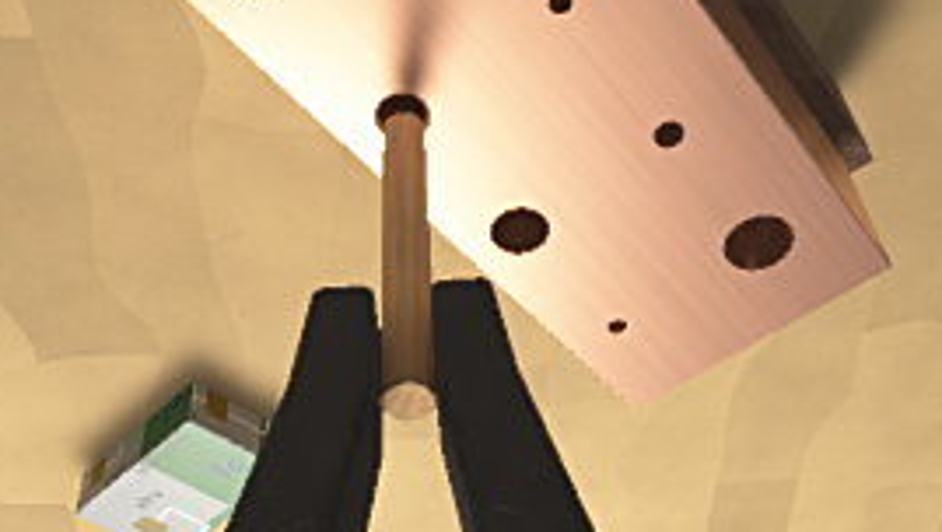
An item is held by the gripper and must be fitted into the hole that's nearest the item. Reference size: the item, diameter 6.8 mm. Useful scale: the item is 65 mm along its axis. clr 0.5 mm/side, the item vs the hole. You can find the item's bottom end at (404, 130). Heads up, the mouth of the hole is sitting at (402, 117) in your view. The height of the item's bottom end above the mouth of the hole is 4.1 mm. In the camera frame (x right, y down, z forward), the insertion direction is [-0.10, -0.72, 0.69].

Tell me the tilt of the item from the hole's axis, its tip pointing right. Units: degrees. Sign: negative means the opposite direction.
1

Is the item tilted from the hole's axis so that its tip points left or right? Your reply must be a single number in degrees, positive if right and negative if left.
1

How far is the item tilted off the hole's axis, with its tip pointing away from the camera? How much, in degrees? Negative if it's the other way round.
6

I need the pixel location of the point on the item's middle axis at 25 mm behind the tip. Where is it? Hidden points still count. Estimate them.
(405, 217)

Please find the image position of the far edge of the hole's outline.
(403, 137)

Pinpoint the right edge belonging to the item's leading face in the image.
(425, 130)

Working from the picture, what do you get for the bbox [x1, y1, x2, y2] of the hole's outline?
[378, 96, 426, 137]

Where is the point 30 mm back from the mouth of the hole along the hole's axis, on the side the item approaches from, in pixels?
(408, 236)

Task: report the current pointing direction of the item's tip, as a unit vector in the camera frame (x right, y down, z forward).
[-0.09, -0.65, 0.76]

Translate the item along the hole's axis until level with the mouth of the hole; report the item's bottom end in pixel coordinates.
(403, 116)

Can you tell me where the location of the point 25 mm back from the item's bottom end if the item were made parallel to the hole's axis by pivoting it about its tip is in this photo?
(408, 231)

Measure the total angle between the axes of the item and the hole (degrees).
6
